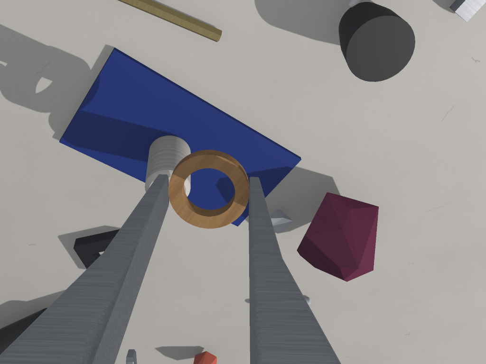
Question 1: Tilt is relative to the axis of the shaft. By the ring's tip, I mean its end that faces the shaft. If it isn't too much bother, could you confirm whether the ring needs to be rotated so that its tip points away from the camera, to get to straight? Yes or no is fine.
No
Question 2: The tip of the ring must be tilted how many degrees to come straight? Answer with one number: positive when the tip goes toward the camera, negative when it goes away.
+16°
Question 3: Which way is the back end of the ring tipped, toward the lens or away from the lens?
Toward the lens
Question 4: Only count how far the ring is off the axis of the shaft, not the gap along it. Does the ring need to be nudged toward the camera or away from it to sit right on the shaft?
Away from it
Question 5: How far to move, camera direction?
14 mm away from the camera.
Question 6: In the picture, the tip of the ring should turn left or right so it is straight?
left
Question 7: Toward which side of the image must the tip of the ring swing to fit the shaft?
Left
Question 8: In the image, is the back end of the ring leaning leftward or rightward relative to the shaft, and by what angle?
Leftward, 6°
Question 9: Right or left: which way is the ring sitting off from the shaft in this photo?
right
